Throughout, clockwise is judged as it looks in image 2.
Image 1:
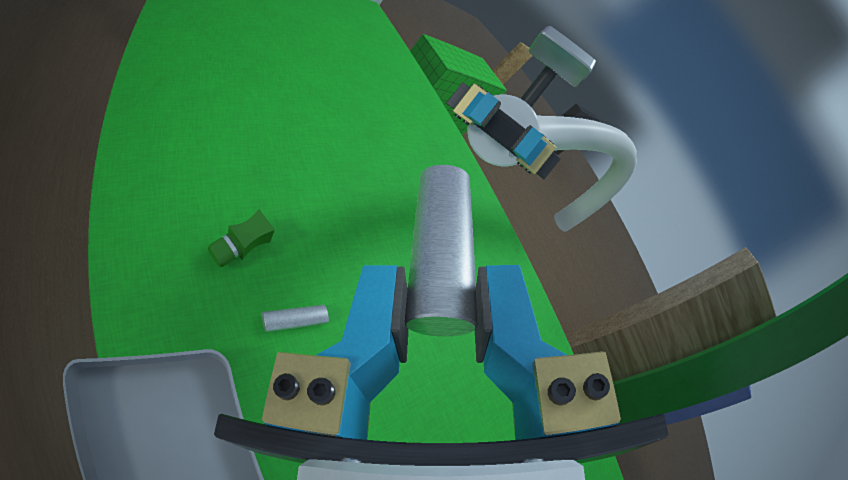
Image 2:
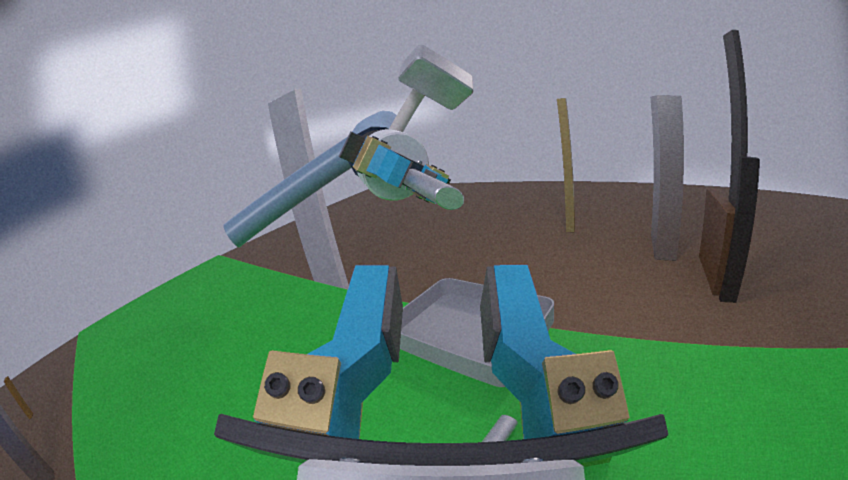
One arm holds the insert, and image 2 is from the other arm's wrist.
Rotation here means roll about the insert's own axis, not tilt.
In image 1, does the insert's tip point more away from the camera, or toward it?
Away
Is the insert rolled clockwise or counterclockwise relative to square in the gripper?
Counterclockwise
